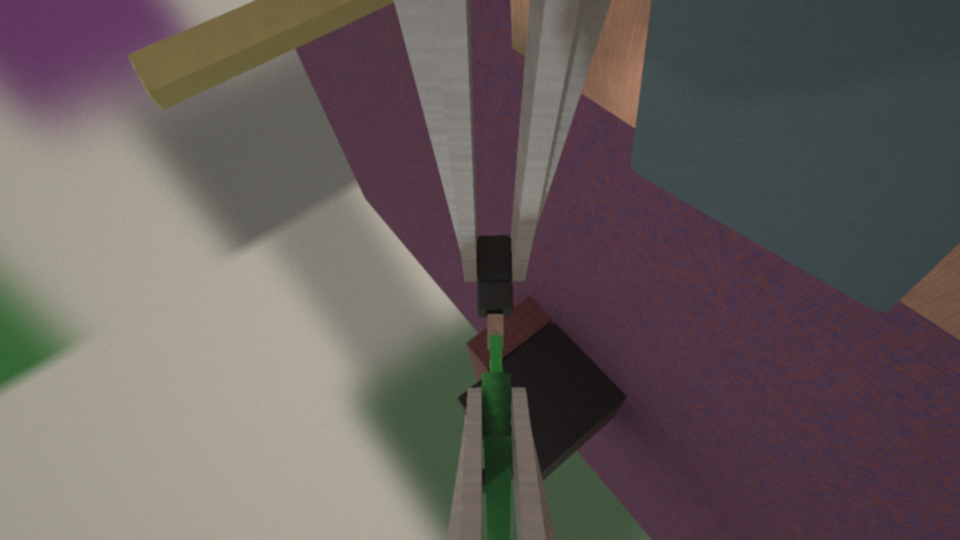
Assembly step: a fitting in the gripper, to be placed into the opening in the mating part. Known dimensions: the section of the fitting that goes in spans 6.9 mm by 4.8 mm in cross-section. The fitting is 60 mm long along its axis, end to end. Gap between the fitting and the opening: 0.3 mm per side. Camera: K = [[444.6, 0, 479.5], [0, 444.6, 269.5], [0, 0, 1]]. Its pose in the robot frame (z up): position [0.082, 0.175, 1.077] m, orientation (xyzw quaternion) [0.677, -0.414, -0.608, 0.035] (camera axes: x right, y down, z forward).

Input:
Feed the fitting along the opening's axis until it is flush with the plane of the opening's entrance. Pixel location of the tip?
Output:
(495, 312)
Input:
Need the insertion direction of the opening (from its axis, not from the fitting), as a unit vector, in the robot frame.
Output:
[0.21, 0.77, -0.60]
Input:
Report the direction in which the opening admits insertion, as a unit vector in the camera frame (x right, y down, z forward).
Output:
[0.00, -0.94, 0.33]
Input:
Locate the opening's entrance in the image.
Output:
(494, 312)
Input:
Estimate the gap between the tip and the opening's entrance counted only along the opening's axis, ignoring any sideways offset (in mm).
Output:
1 mm
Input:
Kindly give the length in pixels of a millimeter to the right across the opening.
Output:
3.2
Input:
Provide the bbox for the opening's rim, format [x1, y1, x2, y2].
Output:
[486, 309, 503, 315]
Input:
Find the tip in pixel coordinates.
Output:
(495, 316)
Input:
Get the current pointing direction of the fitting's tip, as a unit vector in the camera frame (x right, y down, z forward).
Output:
[0.00, -0.94, 0.33]
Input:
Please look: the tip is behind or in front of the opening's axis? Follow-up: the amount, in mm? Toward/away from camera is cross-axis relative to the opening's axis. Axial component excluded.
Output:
0 mm
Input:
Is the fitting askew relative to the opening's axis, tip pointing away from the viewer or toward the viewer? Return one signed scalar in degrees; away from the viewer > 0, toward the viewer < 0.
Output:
0
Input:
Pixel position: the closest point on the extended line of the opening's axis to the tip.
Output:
(494, 316)
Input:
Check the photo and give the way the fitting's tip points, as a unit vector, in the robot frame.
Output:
[0.21, 0.77, -0.60]
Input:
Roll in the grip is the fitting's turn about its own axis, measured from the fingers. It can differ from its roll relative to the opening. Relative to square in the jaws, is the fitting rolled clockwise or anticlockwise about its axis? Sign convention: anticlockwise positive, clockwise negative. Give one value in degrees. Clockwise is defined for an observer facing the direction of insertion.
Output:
0
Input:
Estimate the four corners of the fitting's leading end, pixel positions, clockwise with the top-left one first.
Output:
(487, 313), (503, 313), (502, 319), (487, 319)
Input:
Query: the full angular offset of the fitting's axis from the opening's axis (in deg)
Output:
0 degrees
